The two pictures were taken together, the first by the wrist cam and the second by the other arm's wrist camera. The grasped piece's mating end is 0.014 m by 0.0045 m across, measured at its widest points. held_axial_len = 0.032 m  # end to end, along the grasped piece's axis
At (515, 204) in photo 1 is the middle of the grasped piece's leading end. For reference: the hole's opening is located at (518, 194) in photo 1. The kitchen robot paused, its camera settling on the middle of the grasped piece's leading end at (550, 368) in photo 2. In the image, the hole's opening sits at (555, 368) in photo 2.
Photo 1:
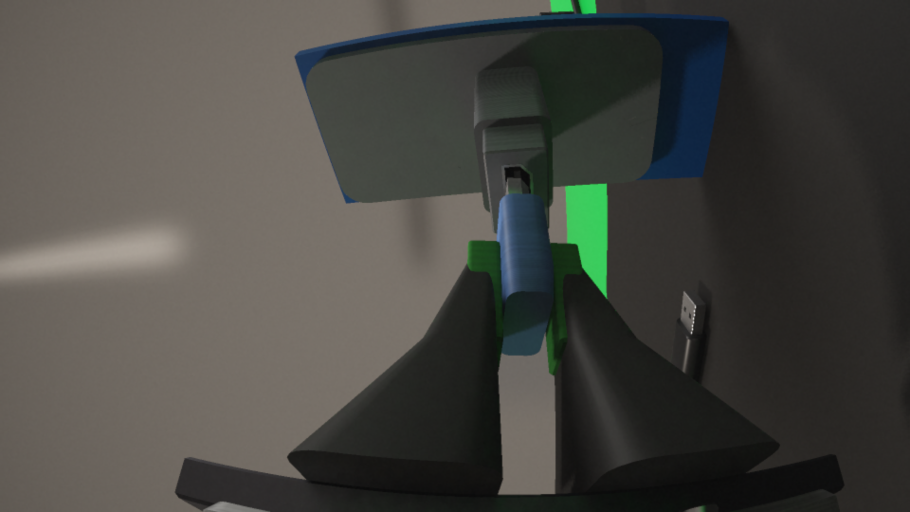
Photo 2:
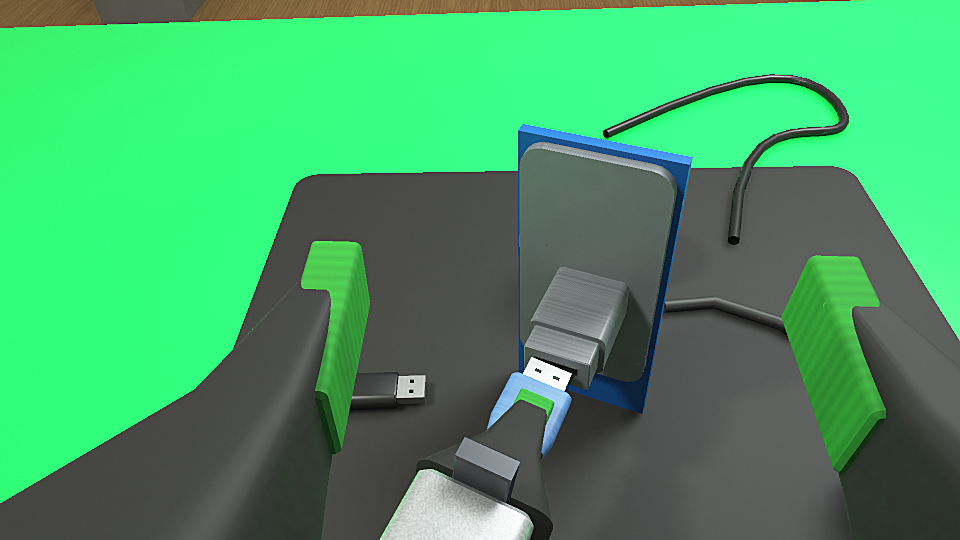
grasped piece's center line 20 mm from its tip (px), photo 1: (521, 273)
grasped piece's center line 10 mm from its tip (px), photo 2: (539, 391)
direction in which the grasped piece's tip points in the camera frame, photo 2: [0.41, -0.63, 0.66]
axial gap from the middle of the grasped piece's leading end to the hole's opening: 2 mm
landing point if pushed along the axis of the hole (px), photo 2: (552, 365)
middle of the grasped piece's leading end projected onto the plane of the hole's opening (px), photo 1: (514, 199)
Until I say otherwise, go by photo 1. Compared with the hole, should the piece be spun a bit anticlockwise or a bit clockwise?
anticlockwise
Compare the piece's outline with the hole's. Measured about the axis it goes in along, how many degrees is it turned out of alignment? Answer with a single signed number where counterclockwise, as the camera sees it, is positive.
-8 degrees
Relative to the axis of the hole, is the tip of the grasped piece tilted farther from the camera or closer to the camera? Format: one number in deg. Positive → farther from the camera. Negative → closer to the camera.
0
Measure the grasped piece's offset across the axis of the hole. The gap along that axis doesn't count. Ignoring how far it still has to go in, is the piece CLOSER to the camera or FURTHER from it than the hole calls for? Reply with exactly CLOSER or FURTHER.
FURTHER
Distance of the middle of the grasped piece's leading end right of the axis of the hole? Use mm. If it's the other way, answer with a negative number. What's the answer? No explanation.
-1
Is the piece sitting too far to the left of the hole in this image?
Yes
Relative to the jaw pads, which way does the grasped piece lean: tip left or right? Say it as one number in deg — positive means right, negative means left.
0
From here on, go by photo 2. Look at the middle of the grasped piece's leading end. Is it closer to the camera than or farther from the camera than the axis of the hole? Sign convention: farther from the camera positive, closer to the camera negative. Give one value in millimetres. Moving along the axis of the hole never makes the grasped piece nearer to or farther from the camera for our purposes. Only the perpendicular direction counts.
-1
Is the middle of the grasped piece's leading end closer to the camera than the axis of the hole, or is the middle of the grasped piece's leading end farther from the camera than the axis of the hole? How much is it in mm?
1 mm closer
